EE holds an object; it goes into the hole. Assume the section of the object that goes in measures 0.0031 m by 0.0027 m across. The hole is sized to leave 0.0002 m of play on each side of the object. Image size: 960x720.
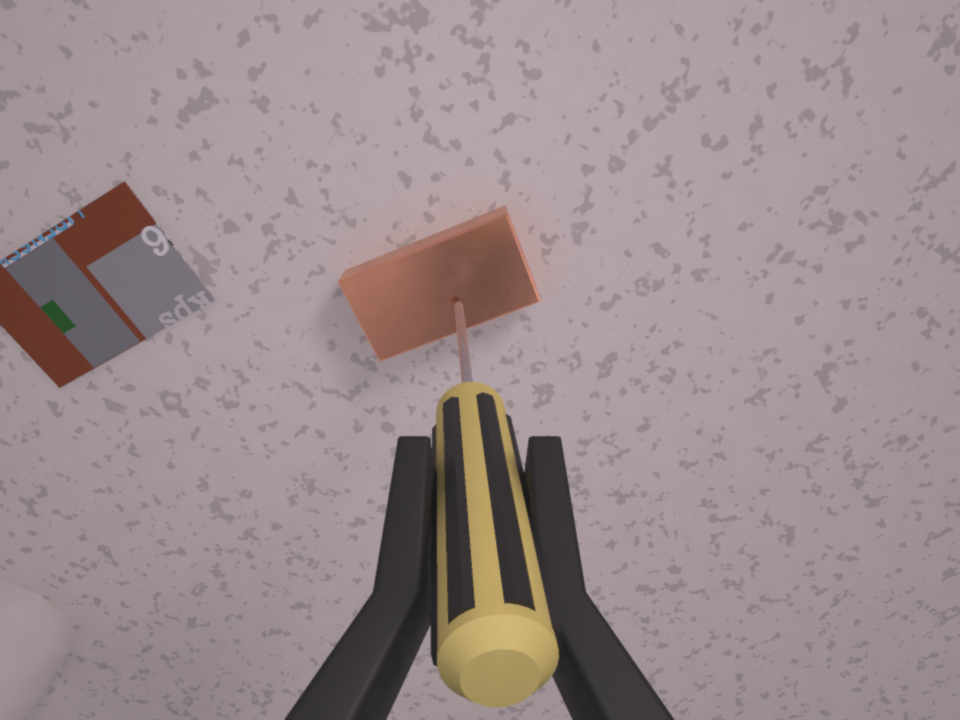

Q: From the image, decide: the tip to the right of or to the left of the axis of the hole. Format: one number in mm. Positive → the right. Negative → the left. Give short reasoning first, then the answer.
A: Tip at x=458, y=304, hole at x=455, y=300
Gap along the axis ≈ 11.2 mm
Pushed straight in, it lands at x=459, y=295
Its miss has a component of 3.6 px to the right
Scale that way ≈ 2.59 px/mm
Offset = 3.6 / 2.59 = 1.4 mm
Answer: +1.4
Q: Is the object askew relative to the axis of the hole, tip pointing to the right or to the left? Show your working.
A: Tip at x=458, y=304
50 mm back along its center line: x=464, y=357
If it were straight, that would be at x=453, y=362
The difference has a component of 10.5 px to the right
At about 3.37 px/mm, that's 10.5 / 3.37 = 3.1 mm
Its rear end leans asin(3.1 / 50) = 4° that way, so its tip points to the left
Answer: left
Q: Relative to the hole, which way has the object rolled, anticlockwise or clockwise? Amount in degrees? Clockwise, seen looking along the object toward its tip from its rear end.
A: Hard to tell from this view: somewhere between 31° clockwise and 0°. A closer look or another angle would help.
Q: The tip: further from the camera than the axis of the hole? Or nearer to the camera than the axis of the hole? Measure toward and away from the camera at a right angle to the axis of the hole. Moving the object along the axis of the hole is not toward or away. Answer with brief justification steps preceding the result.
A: Tip at x=458, y=304, hole at x=455, y=300
Gap along the axis ≈ 11.2 mm
Pushed straight in, it lands at x=459, y=295
Its miss has a component of 5.8 px nearer to the camera
Scale that way ≈ 2.45 px/mm
Offset = 5.8 / 2.45 = 2.4 mm
Answer: nearer
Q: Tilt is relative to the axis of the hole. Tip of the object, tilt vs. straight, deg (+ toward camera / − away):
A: -2°
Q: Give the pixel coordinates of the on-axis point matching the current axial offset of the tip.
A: x=454, y=310
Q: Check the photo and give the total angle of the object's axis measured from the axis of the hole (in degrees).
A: 4
